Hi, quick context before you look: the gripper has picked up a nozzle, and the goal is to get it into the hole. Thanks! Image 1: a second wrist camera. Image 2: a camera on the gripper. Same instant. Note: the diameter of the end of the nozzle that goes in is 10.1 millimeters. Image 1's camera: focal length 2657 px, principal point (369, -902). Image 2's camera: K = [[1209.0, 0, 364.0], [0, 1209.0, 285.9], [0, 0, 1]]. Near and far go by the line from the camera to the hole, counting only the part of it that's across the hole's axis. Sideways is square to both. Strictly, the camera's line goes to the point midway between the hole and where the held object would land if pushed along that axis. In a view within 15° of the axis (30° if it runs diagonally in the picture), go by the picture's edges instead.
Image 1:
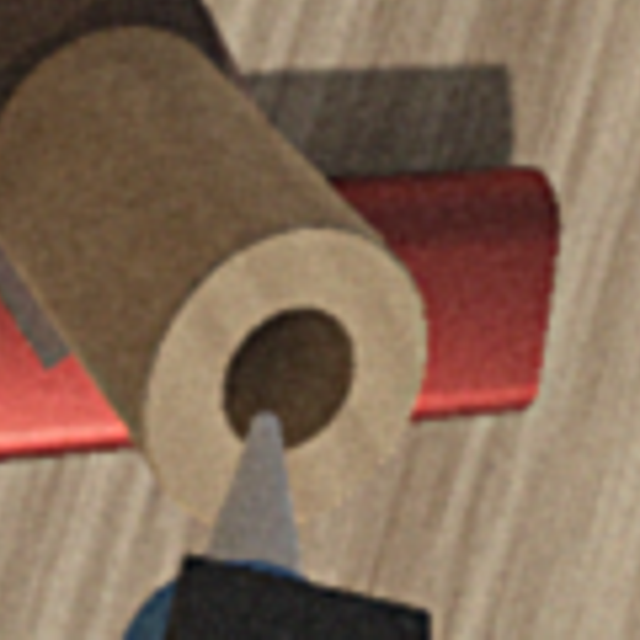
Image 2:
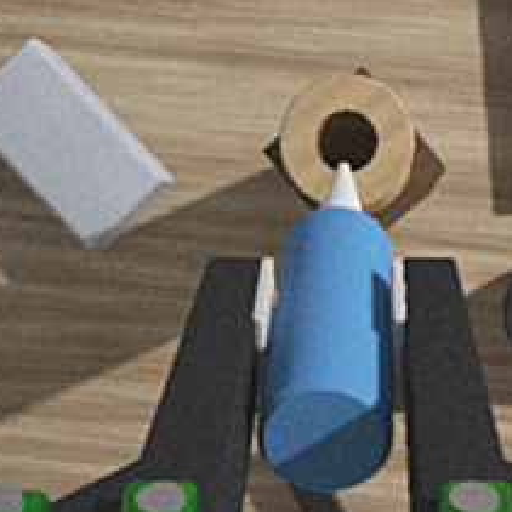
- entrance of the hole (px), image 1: (289, 378)
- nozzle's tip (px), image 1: (265, 426)
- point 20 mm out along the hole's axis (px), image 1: (401, 518)
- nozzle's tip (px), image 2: (343, 168)
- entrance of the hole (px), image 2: (346, 141)
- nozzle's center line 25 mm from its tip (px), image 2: (339, 229)
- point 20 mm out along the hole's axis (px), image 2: (341, 130)
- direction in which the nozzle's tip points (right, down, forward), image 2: [0.01, -0.47, 0.89]
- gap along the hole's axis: 7.6 mm
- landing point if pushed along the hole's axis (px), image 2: (345, 171)
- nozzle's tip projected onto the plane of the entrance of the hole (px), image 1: (227, 376)

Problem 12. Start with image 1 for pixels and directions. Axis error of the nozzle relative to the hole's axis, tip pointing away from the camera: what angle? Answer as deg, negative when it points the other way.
19

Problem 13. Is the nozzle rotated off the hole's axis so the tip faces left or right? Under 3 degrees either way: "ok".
right

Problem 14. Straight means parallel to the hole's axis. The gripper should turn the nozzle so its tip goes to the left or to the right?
So the tip goes to the left.

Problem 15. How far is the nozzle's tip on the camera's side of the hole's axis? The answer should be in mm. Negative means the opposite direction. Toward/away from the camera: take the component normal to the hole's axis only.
4.1

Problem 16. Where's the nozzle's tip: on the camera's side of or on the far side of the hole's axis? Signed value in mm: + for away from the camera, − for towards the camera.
-4.1
